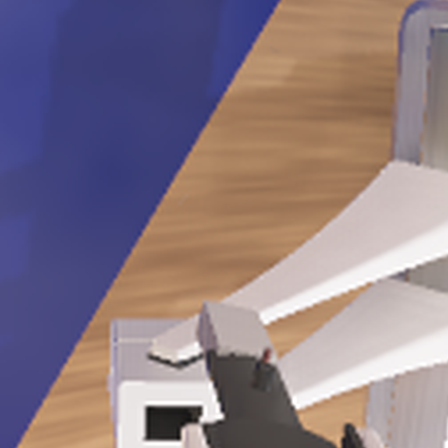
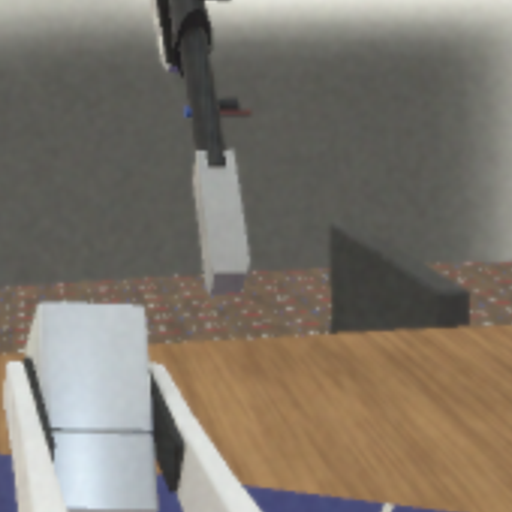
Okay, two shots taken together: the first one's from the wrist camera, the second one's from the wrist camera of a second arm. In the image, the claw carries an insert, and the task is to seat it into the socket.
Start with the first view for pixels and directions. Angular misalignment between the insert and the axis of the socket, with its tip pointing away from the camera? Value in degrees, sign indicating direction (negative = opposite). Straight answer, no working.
0
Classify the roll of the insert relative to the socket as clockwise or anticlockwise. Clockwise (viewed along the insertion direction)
Clockwise
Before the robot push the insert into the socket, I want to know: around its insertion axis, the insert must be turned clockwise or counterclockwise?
Counterclockwise
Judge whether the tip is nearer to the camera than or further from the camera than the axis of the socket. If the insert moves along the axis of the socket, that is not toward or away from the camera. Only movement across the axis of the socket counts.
Nearer
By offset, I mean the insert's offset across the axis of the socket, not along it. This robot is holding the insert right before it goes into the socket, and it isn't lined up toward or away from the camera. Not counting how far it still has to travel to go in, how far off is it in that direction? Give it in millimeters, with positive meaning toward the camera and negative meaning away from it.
+18 mm
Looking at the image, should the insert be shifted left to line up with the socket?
Yes
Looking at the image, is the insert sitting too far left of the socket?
No
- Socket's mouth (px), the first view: (172, 423)
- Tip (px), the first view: (225, 318)
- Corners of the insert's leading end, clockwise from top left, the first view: (206, 300), (250, 309), (243, 336), (199, 328)
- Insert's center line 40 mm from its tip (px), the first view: (266, 433)
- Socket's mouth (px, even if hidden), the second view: (82, 330)
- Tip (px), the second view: (228, 283)
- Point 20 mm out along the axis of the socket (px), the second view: (74, 209)
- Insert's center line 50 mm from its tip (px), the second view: (188, 14)
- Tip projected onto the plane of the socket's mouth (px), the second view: (232, 315)
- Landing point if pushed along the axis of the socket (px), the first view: (220, 307)
